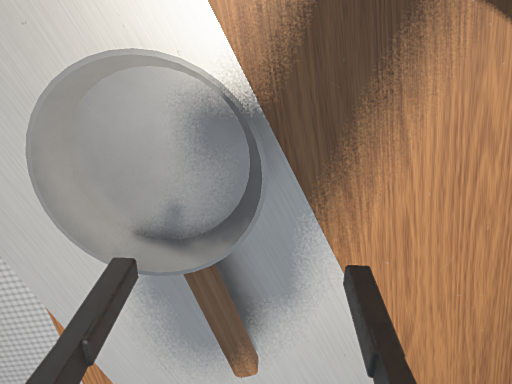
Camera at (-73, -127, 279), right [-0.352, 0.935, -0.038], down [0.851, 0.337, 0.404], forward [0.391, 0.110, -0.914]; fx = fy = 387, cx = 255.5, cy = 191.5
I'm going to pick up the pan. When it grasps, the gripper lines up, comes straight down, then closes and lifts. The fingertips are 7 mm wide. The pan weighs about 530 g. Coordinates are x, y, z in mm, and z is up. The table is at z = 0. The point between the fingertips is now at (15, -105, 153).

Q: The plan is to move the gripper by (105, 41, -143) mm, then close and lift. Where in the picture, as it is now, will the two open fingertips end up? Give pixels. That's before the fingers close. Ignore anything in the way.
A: (208, 280) and (304, 283)

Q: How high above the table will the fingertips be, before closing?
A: 9 mm

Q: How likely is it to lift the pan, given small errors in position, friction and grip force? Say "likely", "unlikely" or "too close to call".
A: unlikely

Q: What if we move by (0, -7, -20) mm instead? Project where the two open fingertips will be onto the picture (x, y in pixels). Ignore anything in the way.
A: (136, 236) and (321, 242)

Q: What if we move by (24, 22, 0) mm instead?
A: (174, 328) and (366, 335)
